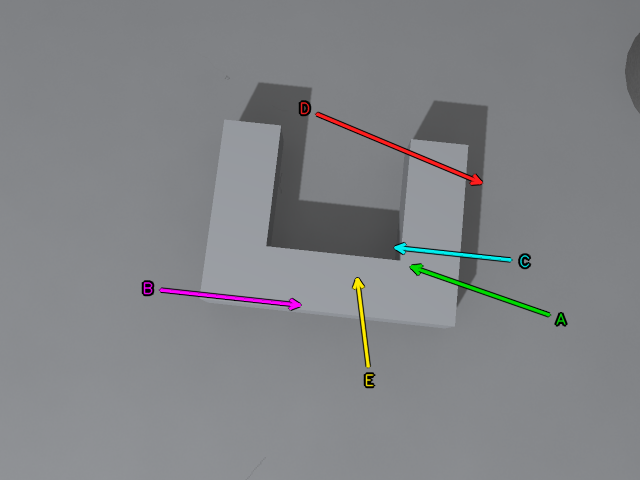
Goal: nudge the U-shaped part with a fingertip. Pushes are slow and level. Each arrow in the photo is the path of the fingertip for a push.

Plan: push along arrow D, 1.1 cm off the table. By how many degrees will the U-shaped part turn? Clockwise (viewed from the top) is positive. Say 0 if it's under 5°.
30
